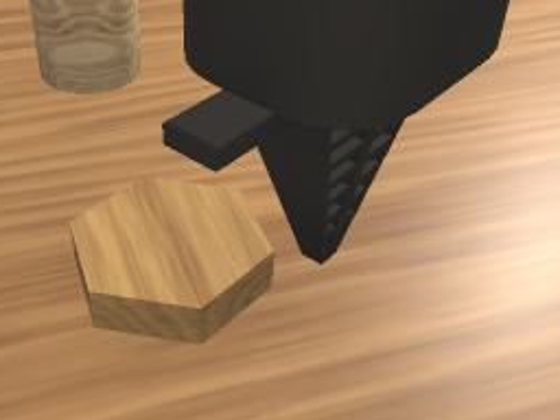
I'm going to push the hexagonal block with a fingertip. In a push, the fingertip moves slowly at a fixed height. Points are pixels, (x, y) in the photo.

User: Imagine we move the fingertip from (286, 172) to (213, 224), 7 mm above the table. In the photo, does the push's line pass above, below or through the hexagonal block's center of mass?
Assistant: Through it

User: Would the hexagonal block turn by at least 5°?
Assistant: No
